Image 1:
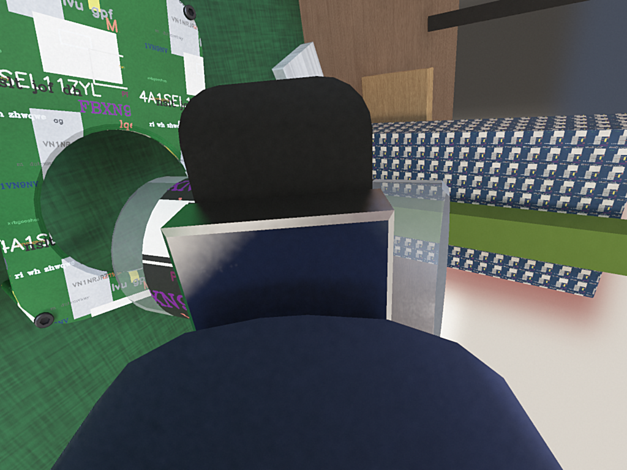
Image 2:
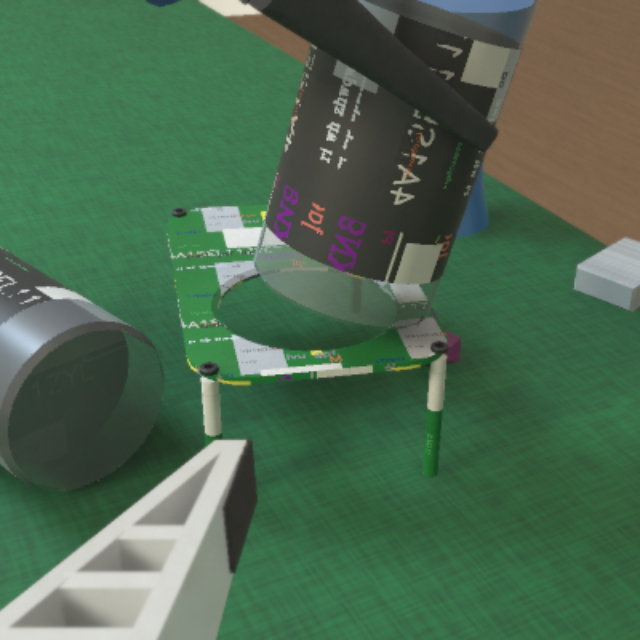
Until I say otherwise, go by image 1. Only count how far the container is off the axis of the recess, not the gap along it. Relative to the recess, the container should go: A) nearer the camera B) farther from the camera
A
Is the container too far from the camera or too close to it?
Too far from the camera, by 14.0 mm.
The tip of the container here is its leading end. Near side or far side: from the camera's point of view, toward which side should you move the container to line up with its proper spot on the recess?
Near side
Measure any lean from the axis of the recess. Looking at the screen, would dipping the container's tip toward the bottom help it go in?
No
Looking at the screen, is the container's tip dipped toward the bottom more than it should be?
Yes
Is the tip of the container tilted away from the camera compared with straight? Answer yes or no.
no
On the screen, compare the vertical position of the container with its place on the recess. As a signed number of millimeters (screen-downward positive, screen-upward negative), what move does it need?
-11.6 mm
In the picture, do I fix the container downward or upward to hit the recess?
Fix it upward in the picture.
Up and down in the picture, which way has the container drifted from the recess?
Down
